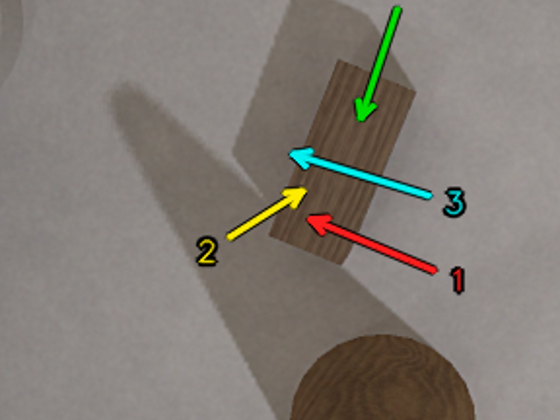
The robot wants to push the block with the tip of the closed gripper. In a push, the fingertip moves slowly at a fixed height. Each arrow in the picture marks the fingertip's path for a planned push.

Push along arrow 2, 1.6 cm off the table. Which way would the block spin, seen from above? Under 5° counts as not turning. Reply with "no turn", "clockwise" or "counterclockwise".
counterclockwise
